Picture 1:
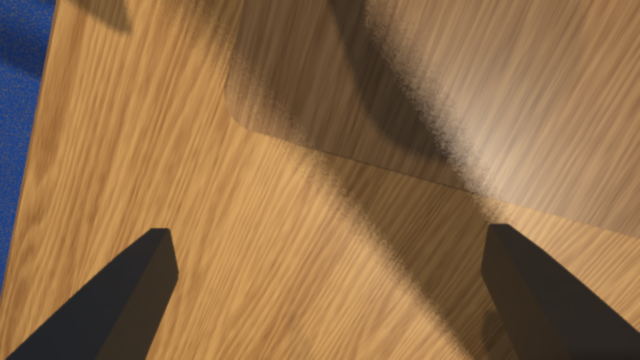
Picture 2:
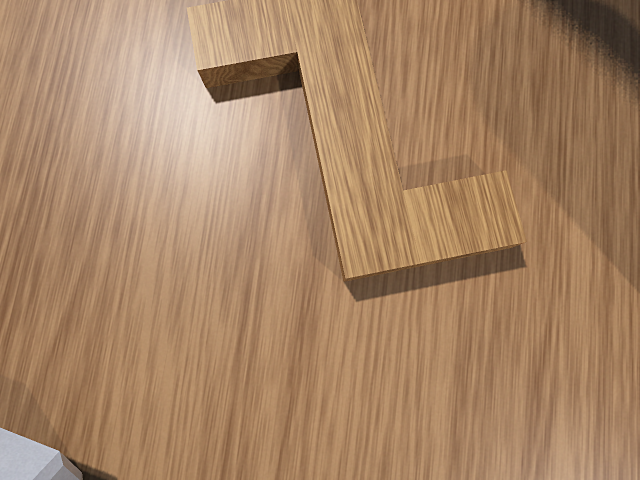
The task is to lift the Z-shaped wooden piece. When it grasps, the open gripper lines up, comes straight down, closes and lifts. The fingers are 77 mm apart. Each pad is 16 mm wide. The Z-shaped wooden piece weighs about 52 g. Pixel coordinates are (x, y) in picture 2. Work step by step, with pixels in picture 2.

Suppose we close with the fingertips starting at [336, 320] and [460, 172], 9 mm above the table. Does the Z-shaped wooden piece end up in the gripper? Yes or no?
Way in: a finger hits the Z-shaped wooden piece at [474, 176].
Answer: No
